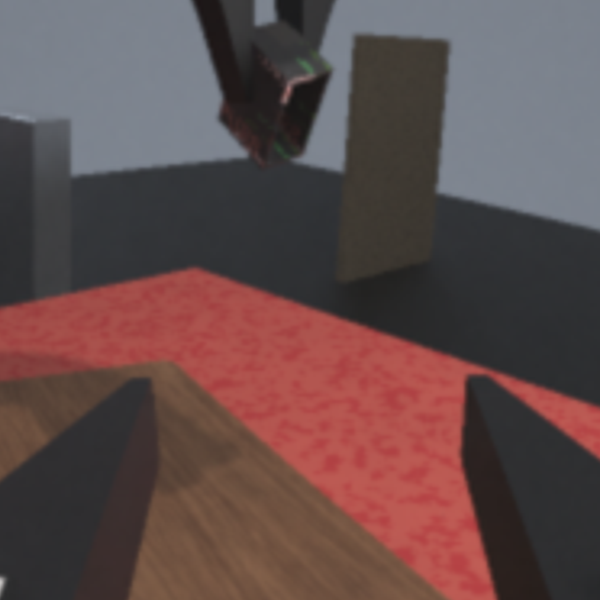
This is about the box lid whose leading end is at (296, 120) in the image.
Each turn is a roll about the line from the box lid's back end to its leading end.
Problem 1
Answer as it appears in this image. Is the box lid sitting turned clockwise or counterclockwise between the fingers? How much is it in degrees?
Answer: counterclockwise, 14°
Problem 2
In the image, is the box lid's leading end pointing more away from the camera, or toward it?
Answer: toward
